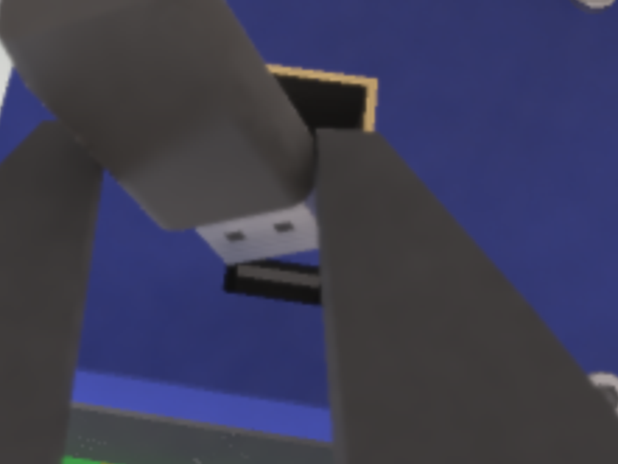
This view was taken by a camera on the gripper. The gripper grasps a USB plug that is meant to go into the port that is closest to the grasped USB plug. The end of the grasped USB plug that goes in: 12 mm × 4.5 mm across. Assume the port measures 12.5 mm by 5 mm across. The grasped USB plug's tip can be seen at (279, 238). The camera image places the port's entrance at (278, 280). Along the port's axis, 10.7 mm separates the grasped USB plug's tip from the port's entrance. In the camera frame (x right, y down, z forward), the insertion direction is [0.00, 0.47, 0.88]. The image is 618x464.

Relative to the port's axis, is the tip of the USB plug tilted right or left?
right
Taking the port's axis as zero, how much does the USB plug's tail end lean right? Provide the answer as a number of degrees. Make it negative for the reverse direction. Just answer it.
-26
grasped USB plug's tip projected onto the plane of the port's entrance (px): (271, 276)
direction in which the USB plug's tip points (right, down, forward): [0.43, 0.49, 0.76]
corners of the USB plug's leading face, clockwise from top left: (228, 229), (332, 209), (333, 246), (227, 266)
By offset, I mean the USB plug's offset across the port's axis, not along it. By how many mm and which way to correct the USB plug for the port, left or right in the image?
0.8 mm right
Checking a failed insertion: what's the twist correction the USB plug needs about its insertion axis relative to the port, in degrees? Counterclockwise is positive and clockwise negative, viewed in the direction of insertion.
-8°
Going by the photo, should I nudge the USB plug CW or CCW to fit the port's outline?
Nudge it 8° CW.
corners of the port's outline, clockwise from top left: (227, 252), (333, 268), (329, 308), (221, 291)
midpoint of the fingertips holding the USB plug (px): (209, 139)
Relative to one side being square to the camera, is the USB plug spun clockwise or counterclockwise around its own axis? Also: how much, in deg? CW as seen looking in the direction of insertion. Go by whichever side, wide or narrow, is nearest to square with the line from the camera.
clockwise, 32 degrees
